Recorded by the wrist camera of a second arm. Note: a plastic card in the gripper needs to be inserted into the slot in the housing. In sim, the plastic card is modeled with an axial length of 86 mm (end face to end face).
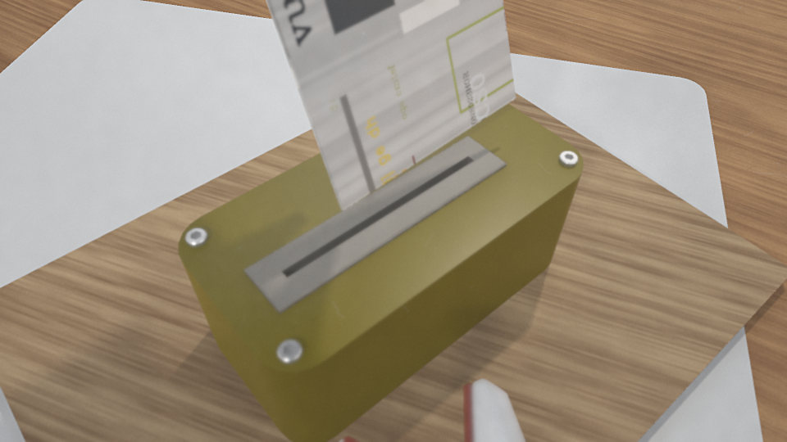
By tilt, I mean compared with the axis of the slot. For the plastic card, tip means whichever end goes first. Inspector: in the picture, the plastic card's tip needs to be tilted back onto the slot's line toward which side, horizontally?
Left
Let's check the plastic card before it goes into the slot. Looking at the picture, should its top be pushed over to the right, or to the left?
Right
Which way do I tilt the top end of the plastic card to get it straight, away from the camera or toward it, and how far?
Toward the camera, 12 degrees
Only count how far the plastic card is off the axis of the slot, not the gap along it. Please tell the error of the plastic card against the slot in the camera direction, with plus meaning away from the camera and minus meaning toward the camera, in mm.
+12 mm
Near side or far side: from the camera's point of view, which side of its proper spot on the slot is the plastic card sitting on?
Far side
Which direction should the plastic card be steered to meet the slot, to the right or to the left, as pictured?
It should be steered to the left.
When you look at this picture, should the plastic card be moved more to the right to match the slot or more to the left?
left
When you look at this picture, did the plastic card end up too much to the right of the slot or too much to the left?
right
